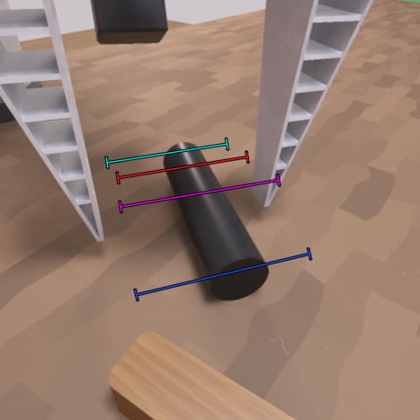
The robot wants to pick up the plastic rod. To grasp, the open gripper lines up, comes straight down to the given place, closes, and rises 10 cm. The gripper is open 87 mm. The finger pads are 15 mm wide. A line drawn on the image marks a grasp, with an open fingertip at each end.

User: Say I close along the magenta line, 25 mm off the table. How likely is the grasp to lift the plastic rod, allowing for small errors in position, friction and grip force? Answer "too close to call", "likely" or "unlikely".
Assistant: unlikely
